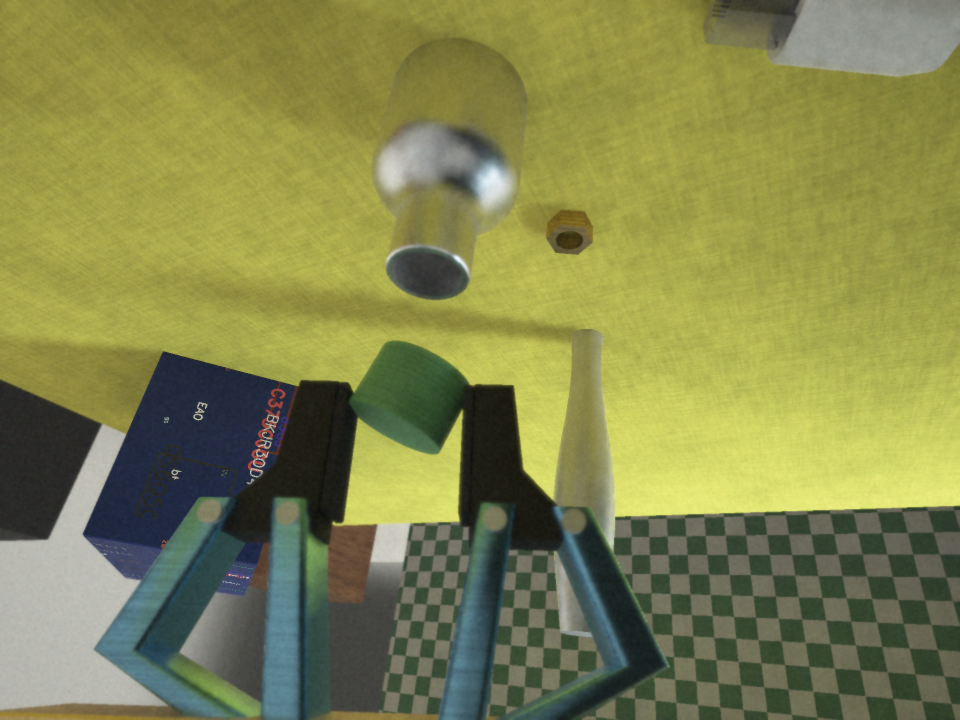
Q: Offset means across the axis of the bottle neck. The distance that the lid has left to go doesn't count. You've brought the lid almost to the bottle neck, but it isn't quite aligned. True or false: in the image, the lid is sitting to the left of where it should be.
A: False
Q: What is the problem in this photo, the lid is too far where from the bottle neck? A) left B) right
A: B
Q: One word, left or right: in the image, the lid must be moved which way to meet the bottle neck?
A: left
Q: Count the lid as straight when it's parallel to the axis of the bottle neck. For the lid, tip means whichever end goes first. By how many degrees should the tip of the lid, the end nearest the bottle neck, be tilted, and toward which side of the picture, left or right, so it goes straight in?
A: 18° to the left
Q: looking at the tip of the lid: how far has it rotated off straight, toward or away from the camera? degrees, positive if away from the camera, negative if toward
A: -9°
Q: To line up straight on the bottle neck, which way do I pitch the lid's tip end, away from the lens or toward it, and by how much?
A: Away from the lens, 9°
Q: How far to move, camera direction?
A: 19.2 mm toward the camera.
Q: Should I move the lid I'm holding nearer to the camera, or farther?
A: I should move it nearer.
